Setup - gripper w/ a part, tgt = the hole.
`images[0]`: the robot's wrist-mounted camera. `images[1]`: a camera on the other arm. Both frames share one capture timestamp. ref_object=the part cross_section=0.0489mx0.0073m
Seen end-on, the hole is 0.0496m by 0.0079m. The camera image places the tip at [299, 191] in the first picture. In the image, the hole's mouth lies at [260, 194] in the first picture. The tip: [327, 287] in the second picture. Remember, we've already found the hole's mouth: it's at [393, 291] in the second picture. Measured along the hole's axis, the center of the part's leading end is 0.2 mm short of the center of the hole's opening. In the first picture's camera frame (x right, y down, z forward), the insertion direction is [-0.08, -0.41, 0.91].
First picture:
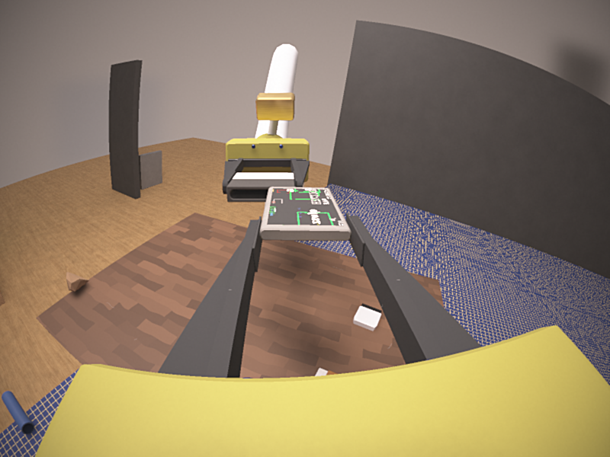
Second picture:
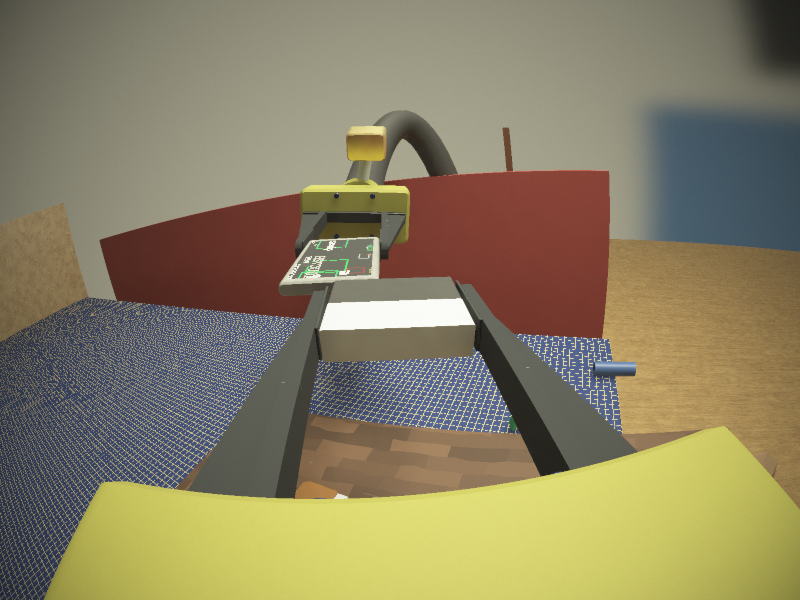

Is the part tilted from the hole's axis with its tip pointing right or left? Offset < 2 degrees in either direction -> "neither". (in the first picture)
neither
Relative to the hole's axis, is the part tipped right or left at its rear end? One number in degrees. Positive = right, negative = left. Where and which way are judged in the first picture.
0
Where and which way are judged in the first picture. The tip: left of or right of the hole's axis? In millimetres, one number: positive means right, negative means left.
31
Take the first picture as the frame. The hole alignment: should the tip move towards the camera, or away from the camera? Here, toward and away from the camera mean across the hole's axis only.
away
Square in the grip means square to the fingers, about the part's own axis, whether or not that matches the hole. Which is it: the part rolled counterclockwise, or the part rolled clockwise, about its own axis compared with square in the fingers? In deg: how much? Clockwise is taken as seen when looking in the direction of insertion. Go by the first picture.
4 degrees clockwise
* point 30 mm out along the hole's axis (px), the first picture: [256, 206]
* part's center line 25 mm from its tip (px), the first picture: [300, 201]
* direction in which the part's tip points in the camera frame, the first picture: [-0.08, -0.41, 0.91]
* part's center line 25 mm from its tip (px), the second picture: [333, 270]
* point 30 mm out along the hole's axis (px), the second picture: [391, 270]
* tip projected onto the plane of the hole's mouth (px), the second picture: [327, 288]
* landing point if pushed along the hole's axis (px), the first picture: [299, 191]
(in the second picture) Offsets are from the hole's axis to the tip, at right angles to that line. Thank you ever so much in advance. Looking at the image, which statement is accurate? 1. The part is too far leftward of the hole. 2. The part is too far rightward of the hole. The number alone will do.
1
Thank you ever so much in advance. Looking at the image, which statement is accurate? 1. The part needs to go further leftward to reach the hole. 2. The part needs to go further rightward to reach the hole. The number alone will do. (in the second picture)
2
